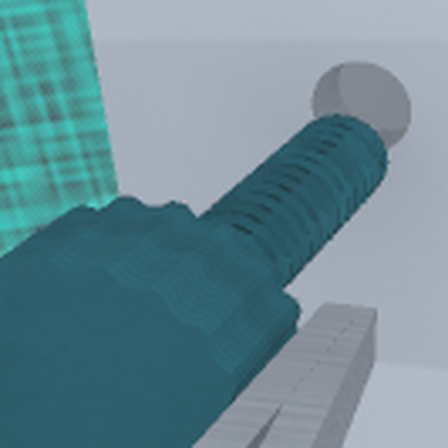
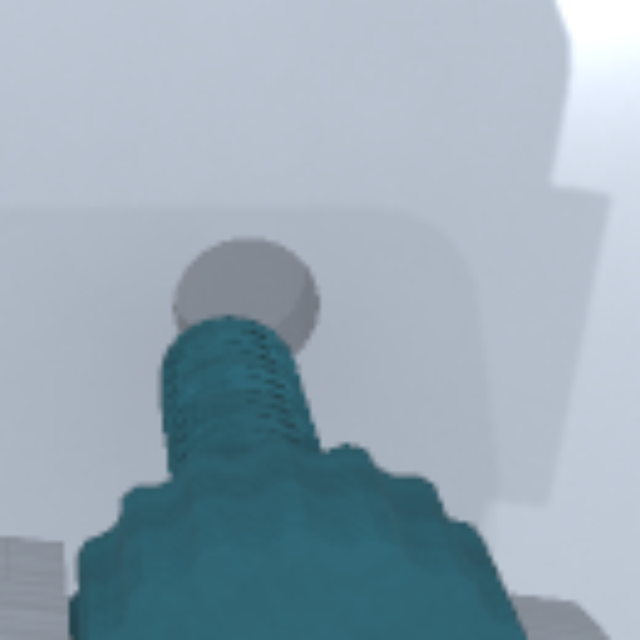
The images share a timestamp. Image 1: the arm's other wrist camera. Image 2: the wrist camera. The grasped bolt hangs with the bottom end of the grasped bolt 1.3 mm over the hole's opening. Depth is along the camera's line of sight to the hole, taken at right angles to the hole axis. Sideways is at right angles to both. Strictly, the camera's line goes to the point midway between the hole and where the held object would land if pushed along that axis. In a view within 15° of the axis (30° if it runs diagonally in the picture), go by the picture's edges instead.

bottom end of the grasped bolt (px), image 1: [343, 155]
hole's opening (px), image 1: [361, 107]
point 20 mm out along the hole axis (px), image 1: [213, 243]
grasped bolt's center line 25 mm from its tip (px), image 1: [125, 365]
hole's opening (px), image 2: [246, 306]
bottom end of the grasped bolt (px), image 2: [227, 376]
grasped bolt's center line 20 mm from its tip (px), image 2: [275, 606]
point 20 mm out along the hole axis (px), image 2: [311, 506]
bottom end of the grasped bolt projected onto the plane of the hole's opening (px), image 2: [224, 365]
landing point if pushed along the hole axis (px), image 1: [351, 147]
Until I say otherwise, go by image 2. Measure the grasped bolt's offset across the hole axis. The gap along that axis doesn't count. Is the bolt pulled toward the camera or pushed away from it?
pushed
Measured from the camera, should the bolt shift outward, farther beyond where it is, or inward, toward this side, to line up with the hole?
Inward
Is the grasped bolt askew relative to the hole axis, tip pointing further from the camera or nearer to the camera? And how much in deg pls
nearer, 1°
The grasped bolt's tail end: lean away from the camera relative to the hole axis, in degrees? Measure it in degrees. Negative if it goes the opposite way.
+1
